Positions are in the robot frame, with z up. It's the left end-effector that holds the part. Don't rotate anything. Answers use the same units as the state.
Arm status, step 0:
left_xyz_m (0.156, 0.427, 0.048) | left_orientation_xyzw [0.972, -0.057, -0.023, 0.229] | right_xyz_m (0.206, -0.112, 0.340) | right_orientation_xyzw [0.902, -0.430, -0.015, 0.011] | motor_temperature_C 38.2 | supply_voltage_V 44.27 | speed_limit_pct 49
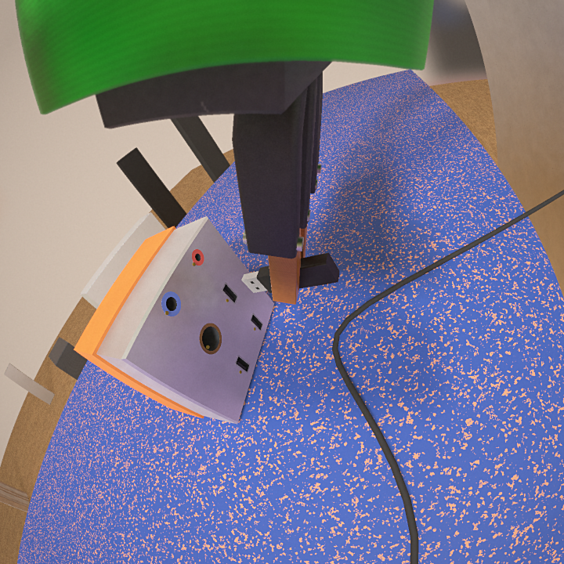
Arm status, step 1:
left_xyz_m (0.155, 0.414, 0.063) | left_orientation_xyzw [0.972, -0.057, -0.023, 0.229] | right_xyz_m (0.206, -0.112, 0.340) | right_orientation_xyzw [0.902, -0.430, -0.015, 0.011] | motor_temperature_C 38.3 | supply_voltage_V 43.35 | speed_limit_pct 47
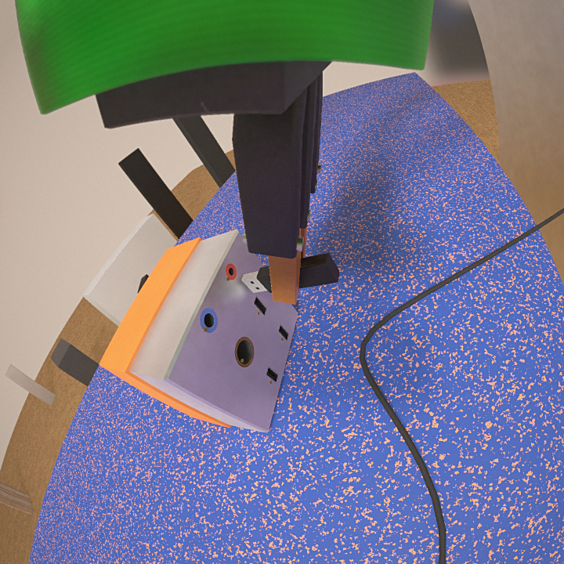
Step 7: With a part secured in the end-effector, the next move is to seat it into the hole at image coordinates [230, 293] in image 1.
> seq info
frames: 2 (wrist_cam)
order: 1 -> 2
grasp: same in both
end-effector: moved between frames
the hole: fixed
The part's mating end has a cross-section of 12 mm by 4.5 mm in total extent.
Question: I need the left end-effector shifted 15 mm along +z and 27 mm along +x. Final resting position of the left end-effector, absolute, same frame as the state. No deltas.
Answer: (0.182, 0.414, 0.078)
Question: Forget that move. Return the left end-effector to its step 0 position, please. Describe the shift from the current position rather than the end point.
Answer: (0.001, 0.013, -0.015)
